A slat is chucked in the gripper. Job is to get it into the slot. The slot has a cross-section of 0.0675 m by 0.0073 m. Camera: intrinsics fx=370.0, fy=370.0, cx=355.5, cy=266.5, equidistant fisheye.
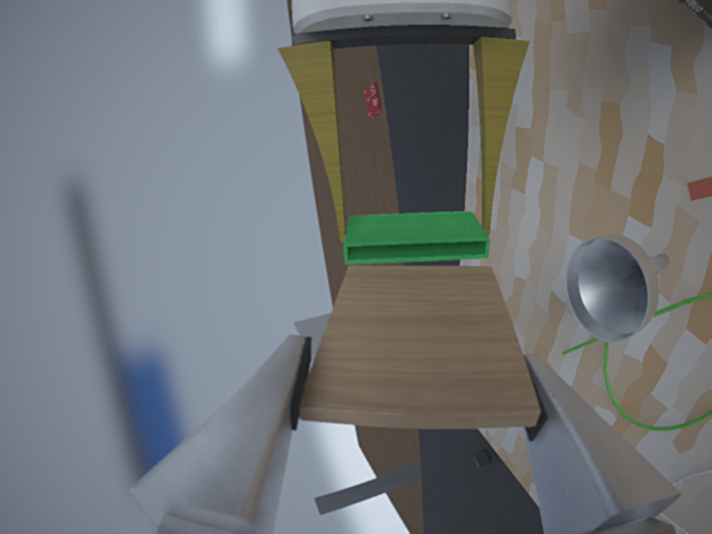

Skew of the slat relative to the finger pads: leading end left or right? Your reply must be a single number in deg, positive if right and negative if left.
6
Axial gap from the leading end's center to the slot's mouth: 11 mm
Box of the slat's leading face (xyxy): [348, 265, 491, 277]
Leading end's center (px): (420, 271)
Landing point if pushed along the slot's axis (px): (417, 260)
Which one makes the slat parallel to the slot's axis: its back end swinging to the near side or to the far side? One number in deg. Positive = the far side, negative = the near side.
3
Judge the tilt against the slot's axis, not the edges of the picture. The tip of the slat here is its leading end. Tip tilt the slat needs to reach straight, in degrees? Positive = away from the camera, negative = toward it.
-3°
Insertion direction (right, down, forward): [0.05, -0.48, 0.88]
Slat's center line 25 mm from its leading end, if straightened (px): (426, 302)
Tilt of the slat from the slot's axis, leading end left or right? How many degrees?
5° right
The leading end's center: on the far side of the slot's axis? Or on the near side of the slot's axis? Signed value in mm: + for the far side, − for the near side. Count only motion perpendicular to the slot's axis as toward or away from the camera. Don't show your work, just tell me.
5
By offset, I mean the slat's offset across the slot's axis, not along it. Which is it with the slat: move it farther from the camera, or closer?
Move it closer to the camera, 5 mm.
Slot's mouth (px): (418, 251)
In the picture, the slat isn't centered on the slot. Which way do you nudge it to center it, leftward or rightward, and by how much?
Rightward, 1 mm
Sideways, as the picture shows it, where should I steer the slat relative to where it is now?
Further right
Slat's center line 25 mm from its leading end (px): (420, 300)
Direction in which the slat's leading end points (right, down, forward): [0.15, -0.45, 0.88]
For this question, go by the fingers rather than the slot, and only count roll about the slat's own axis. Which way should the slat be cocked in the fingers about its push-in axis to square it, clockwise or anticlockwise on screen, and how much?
clockwise, 9°
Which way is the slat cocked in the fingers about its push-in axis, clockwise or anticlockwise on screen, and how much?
anticlockwise, 9°
